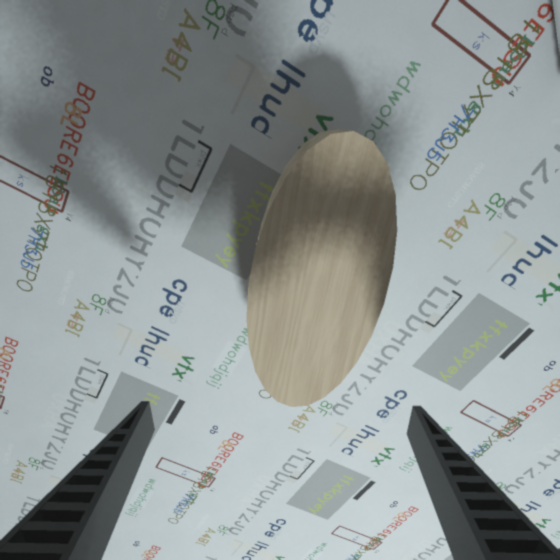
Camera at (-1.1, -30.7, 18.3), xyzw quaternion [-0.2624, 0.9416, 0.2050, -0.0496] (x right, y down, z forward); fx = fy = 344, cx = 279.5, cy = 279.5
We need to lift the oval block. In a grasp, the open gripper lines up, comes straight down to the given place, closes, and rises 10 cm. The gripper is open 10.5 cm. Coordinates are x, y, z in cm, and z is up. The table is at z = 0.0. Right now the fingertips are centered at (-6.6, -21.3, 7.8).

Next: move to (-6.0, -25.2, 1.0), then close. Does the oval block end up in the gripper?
Yes.

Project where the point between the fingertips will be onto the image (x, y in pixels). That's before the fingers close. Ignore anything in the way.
(308, 270)

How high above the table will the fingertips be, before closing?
1.0 cm

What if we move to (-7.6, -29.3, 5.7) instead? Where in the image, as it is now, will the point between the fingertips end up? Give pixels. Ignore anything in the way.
(409, 252)

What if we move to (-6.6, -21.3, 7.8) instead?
(280, 417)

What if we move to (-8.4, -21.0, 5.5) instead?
(309, 400)

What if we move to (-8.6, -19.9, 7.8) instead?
(303, 456)
